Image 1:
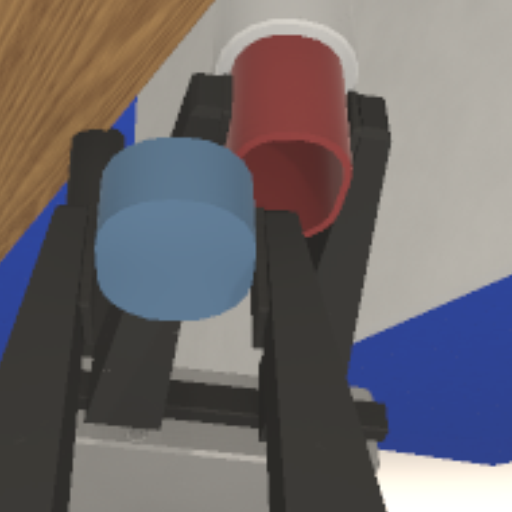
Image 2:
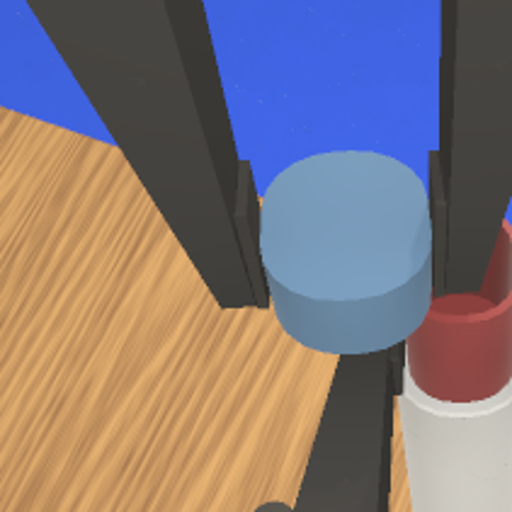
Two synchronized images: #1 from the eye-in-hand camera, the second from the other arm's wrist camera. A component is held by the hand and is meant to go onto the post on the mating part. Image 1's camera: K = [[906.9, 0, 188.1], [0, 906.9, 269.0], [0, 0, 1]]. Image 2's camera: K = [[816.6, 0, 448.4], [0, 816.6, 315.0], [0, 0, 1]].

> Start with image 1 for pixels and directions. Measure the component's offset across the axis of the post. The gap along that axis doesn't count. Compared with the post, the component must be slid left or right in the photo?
Right

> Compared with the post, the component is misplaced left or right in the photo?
Left

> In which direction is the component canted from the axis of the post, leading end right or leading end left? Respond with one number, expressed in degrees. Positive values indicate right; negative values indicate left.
-2

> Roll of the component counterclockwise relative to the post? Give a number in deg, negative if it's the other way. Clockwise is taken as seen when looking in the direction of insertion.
5

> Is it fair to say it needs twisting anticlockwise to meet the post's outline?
No

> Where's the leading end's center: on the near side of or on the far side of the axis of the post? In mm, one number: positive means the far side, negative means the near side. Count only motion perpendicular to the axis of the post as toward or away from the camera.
2

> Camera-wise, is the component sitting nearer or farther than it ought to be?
farther
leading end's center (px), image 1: (176, 202)
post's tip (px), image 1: (285, 189)
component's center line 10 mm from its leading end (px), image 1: (175, 249)
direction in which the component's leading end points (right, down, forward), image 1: [0.01, -0.78, 0.62]
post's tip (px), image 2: (460, 261)
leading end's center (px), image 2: (352, 277)
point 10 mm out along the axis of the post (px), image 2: (459, 218)
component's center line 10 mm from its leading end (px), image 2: (347, 235)
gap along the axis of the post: 2 mm
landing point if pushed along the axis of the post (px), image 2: (353, 284)
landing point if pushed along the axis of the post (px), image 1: (177, 195)

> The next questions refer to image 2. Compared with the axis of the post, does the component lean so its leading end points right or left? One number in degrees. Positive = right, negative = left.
-2
